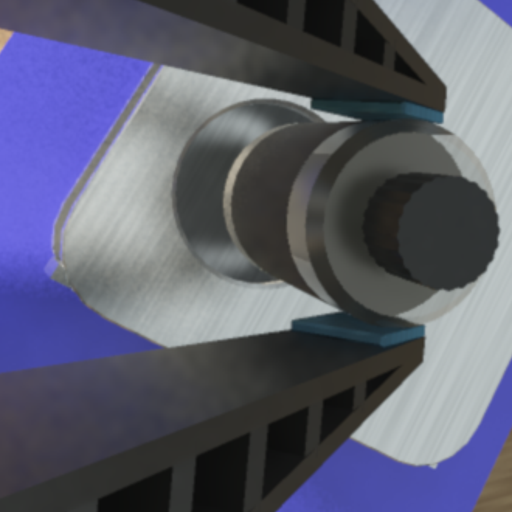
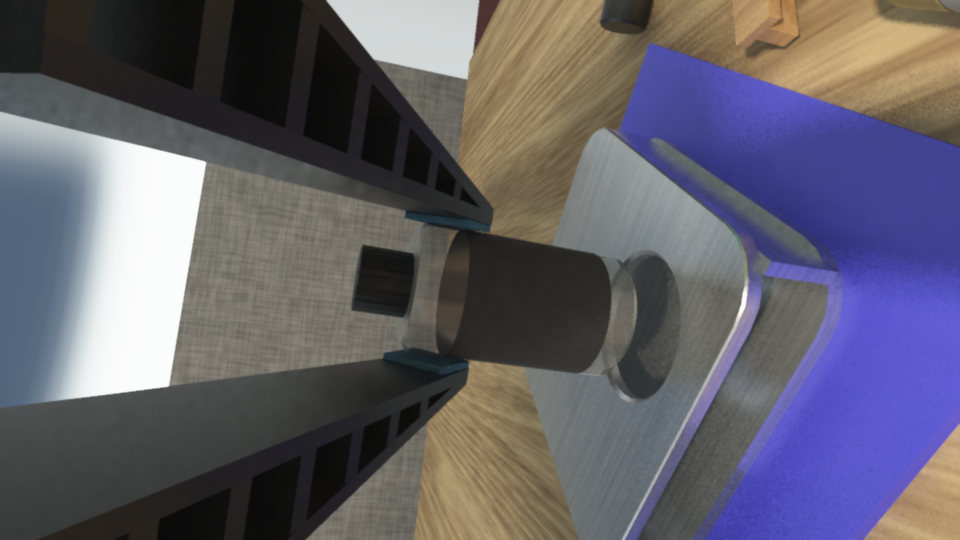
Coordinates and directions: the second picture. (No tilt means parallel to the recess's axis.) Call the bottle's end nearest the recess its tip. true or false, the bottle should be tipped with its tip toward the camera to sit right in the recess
true

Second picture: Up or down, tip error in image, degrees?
Down 2°

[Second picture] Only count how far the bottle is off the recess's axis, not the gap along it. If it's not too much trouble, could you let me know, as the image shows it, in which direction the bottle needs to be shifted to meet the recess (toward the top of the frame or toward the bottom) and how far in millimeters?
Toward the bottom of the frame, 1.3 mm

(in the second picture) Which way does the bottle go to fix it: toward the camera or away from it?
Toward the camera, 4.3 mm.
